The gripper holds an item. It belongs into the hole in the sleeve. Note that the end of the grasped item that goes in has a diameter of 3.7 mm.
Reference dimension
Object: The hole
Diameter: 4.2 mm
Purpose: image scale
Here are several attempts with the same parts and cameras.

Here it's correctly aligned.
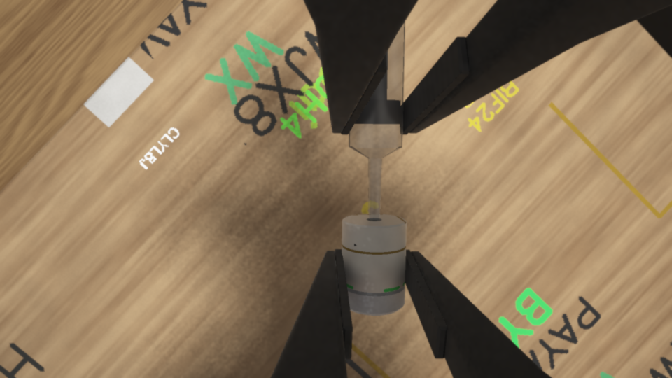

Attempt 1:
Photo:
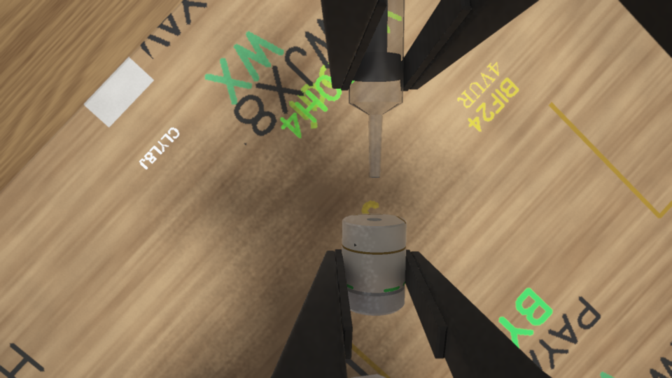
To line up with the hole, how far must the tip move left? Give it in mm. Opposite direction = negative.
0.0
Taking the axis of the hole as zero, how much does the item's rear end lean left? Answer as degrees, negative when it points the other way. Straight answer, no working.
0
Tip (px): (374, 177)

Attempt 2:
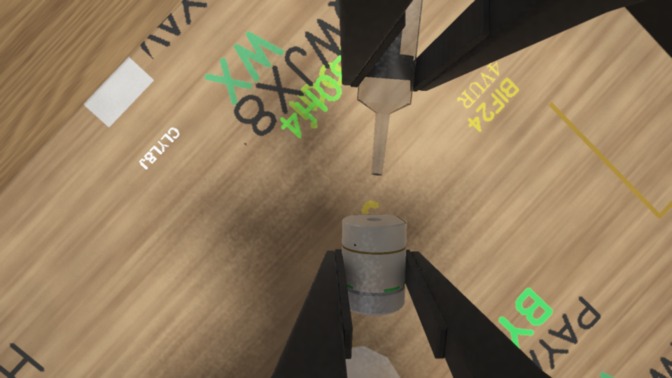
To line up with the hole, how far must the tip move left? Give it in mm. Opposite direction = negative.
0.5
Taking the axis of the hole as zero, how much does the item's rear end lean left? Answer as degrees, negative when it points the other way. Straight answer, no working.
-5
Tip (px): (376, 174)

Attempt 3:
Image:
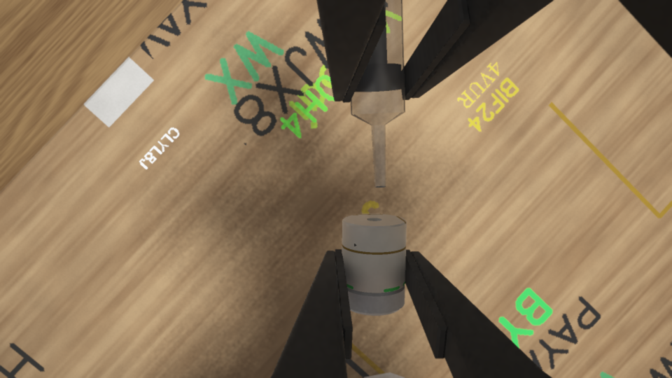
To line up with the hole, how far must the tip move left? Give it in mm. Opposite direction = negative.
1.5
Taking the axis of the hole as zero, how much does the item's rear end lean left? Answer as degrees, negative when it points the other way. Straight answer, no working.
3
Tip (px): (380, 186)

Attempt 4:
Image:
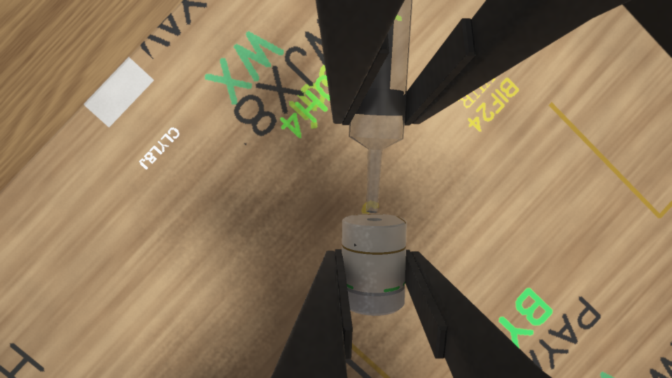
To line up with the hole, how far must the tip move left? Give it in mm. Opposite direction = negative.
-0.7
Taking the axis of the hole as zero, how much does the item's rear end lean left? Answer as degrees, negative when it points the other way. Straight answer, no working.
-2
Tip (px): (371, 211)
